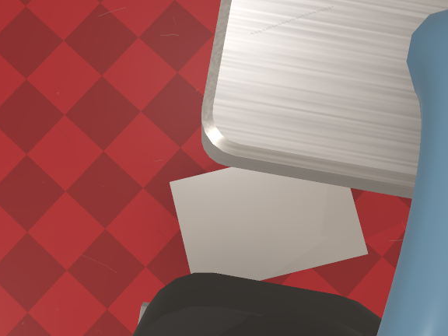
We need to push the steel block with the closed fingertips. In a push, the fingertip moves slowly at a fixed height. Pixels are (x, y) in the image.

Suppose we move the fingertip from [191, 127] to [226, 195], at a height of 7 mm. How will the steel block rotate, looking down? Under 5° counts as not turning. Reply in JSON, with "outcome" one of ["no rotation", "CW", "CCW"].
{"outcome": "CCW"}
